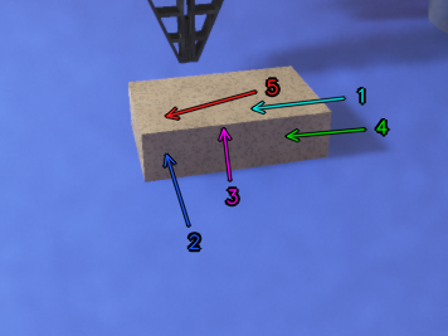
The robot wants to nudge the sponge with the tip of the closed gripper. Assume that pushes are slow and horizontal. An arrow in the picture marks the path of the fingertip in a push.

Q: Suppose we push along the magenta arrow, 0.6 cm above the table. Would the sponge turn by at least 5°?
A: No
